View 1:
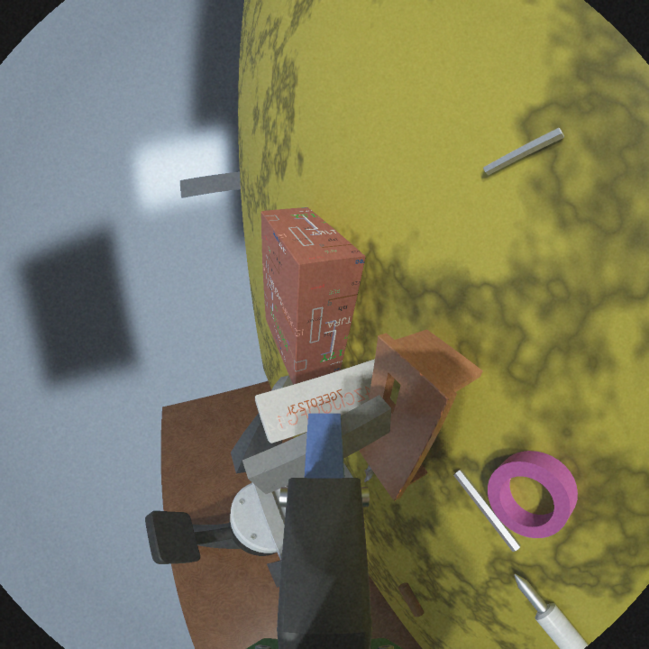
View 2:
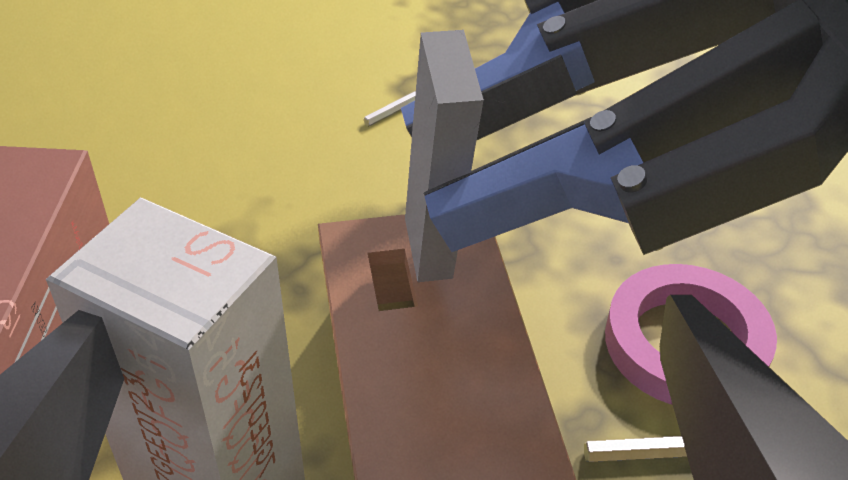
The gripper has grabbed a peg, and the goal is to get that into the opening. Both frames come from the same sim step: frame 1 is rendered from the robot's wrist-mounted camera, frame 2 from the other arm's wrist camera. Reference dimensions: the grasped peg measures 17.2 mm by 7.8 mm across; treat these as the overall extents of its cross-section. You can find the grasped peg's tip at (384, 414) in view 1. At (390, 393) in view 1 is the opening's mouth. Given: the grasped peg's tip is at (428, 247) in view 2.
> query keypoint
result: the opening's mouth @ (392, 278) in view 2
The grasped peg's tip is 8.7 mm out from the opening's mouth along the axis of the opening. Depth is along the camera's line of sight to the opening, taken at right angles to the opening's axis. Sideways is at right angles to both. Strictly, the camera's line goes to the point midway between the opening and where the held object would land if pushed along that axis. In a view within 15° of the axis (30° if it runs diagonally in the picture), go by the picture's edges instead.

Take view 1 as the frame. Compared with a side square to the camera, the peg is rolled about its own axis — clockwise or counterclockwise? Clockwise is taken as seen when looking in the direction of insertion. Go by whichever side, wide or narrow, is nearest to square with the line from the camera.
Counterclockwise
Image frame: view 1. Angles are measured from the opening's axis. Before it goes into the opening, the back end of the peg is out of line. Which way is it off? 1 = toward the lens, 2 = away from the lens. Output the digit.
2
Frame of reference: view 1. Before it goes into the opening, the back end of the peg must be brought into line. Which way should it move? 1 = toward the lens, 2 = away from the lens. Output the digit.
1
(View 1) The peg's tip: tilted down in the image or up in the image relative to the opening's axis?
Up
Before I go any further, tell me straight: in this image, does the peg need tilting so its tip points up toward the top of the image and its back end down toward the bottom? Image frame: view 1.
No
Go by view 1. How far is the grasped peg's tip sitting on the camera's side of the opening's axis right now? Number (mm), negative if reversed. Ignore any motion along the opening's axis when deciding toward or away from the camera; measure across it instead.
4.4
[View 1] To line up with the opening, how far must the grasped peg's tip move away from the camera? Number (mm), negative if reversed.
4.4
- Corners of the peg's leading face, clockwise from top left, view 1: (379, 394), (391, 408), (390, 432), (379, 419)
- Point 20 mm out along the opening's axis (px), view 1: (349, 410)
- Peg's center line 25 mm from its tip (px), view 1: (328, 445)
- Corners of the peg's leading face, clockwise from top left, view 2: (404, 218), (438, 215), (453, 278), (417, 282)
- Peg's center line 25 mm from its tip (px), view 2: (437, 175)
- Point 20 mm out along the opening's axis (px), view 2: (391, 214)
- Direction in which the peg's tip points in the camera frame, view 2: [-0.07, 0.57, 0.82]
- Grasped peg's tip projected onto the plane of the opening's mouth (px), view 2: (427, 274)
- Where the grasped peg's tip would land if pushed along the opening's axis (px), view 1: (402, 406)
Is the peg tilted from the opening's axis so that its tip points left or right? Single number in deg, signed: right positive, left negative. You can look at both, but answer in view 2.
-3
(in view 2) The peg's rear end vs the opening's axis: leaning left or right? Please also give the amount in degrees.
3° right
